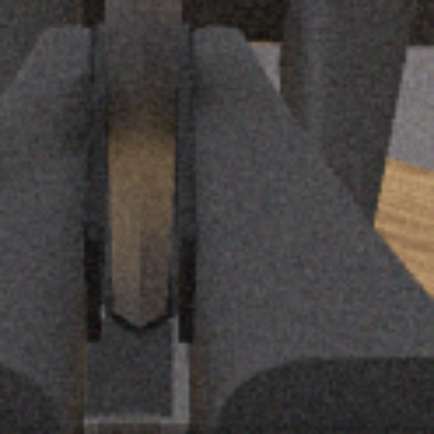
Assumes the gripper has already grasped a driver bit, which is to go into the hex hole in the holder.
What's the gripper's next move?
It's lined up and straight, so push it straight in.
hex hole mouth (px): (141, 298)
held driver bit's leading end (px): (140, 298)
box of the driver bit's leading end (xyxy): [113, 271, 166, 326]
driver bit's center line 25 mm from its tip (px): (141, 198)
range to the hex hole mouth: 15.5 cm

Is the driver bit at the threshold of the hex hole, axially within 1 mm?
yes
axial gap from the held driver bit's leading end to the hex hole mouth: 0 mm
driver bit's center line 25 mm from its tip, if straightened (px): (141, 197)
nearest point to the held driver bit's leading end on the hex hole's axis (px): (141, 297)
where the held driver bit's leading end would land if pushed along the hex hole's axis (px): (140, 299)
